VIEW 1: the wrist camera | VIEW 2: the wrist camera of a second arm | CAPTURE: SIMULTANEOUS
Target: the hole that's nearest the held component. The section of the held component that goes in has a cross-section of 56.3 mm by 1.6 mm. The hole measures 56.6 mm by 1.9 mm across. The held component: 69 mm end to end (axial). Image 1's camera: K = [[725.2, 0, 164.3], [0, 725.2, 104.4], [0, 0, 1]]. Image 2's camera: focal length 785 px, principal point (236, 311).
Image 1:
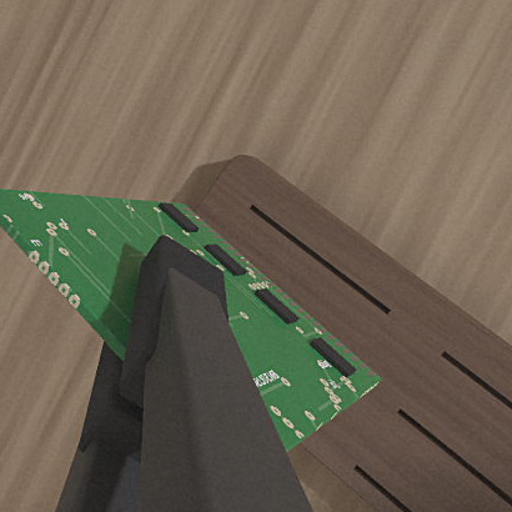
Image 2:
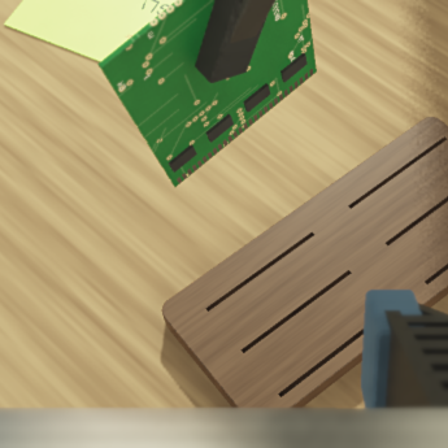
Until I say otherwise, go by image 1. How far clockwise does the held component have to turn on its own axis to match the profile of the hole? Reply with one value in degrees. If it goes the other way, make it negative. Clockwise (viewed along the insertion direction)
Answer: -0.4
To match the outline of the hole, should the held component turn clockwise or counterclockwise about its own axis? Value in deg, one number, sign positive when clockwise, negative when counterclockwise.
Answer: -0.4
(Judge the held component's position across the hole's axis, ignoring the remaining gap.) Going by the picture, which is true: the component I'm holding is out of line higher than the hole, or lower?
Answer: higher
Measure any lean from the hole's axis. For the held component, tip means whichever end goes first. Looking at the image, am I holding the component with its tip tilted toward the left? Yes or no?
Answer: No
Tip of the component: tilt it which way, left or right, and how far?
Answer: 11.9° to the left
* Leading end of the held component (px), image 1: (272, 286)
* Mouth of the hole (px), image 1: (317, 257)
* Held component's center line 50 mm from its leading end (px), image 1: (157, 305)
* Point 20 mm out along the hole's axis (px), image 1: (311, 263)
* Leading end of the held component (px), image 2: (244, 128)
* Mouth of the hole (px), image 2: (261, 270)
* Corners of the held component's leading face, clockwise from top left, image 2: (174, 182), (311, 70), (314, 73), (177, 186)
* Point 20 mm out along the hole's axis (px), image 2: (259, 247)
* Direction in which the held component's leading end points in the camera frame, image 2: [0.17, 0.24, 0.96]
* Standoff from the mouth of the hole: 94 mm
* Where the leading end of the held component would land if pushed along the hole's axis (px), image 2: (255, 270)
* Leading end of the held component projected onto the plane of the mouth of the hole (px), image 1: (316, 250)
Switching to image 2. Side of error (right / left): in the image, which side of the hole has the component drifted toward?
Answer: Left
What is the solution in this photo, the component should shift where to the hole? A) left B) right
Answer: B
